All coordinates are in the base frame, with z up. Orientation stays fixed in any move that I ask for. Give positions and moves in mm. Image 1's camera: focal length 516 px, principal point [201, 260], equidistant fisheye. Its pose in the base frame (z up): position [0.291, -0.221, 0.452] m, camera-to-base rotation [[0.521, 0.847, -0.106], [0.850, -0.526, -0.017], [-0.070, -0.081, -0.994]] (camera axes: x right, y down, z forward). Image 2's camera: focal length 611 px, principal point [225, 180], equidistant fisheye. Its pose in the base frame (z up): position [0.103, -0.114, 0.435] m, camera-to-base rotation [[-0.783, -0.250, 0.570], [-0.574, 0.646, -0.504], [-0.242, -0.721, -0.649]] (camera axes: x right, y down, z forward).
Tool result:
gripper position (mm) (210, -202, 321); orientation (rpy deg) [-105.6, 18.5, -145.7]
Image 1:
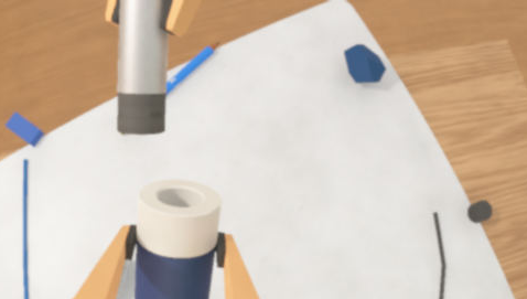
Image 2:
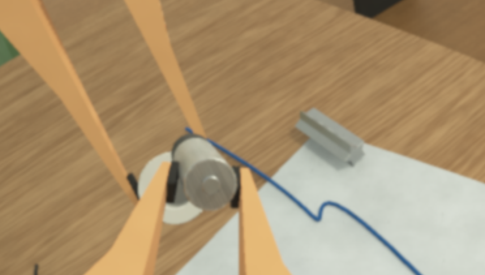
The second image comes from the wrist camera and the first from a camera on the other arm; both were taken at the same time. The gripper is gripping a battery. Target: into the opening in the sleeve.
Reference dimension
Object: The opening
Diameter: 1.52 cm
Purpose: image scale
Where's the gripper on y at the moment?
-202 mm
